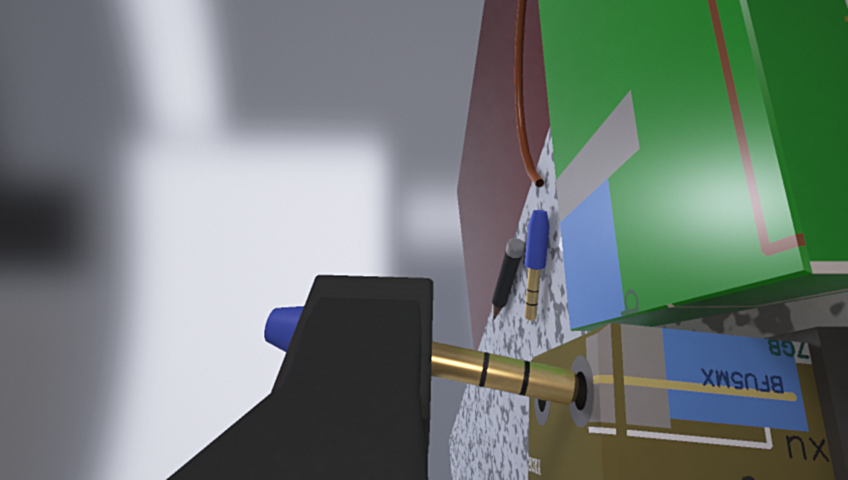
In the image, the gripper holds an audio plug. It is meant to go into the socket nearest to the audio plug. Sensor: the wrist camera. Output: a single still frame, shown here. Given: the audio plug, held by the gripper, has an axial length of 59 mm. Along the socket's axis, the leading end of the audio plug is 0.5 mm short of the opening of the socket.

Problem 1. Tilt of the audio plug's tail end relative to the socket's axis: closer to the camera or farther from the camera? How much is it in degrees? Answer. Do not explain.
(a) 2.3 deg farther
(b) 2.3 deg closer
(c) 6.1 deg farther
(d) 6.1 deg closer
c

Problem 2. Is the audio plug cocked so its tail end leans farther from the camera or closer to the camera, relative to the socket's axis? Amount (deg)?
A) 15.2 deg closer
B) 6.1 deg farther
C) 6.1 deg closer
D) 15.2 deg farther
B

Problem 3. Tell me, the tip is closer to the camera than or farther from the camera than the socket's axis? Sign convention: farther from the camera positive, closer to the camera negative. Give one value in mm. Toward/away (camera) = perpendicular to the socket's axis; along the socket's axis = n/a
1.2

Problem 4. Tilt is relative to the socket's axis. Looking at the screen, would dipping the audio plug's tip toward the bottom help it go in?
No

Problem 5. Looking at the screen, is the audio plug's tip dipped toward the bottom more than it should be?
Yes

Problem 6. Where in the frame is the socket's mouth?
(580, 390)

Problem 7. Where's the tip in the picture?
(575, 388)

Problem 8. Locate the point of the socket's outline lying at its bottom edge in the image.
(580, 410)

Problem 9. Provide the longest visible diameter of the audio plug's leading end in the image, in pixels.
25 px

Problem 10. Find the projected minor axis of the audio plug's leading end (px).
6 px

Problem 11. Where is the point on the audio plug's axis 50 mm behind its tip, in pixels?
(316, 334)

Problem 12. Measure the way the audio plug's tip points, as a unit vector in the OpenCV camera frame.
[0.98, 0.18, -0.10]

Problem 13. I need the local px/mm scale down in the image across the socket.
5.8

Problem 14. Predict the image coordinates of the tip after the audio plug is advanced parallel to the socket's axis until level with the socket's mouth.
(577, 388)
